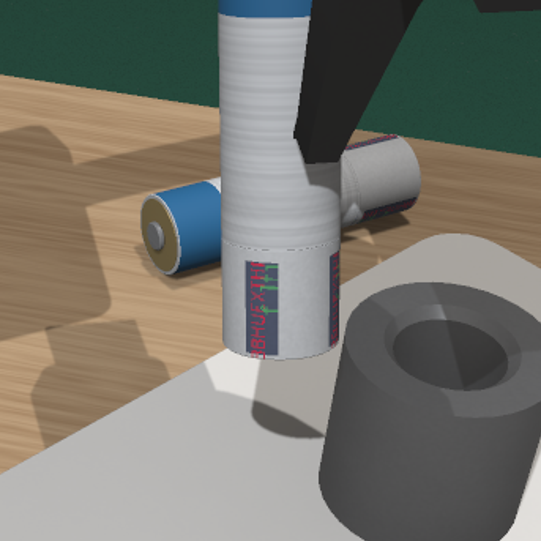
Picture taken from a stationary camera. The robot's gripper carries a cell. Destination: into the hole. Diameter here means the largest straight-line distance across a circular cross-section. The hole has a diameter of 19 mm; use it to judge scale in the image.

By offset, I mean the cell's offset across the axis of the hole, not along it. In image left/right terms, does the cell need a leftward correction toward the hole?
No
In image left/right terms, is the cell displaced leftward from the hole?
Yes
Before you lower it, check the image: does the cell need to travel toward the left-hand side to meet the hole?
No
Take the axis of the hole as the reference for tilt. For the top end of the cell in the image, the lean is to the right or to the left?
left
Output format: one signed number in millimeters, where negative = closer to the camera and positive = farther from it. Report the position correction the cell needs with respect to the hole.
13.6
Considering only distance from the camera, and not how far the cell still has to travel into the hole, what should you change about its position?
Move it farther from the camera
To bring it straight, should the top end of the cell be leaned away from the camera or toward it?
Lean it 18 degrees toward the camera.
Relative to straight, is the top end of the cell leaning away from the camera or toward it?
It leans 18 degrees away from the camera.
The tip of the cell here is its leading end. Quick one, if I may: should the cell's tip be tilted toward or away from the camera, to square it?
Away
